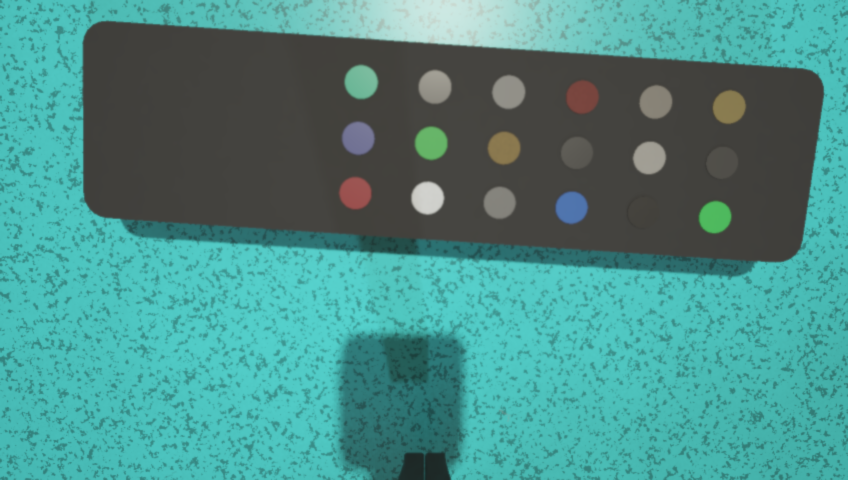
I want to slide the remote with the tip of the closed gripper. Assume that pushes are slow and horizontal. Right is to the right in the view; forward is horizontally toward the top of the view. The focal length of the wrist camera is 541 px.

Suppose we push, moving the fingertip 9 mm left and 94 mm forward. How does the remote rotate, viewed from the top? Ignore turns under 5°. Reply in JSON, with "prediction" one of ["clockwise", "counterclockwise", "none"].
{"prediction": "clockwise"}

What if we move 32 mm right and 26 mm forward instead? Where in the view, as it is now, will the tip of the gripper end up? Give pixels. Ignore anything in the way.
(558, 374)
